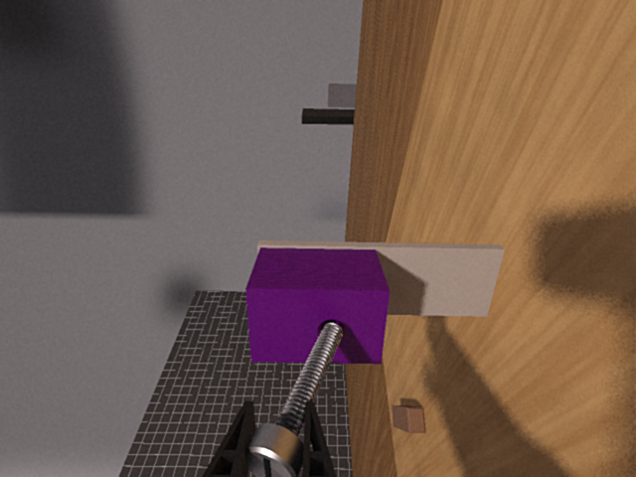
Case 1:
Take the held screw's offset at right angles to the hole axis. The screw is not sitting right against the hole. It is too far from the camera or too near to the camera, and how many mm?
Too near to the camera, by 2.4 mm.
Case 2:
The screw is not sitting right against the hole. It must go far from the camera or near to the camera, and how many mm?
Far from the camera, by 2.4 mm.
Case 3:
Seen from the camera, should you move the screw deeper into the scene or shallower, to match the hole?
Deeper
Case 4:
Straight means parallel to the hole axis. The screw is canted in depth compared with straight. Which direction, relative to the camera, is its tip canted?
Toward the camera
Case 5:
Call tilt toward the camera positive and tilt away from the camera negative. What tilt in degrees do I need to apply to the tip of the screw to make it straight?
-3°
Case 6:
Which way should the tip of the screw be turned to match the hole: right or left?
Left
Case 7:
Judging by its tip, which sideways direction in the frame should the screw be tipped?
Left
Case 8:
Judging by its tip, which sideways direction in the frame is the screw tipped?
Right
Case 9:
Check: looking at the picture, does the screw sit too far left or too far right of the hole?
Too far right
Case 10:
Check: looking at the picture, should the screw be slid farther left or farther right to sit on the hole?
Farther left
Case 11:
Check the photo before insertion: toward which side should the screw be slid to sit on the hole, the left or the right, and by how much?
The left, 0.9 mm
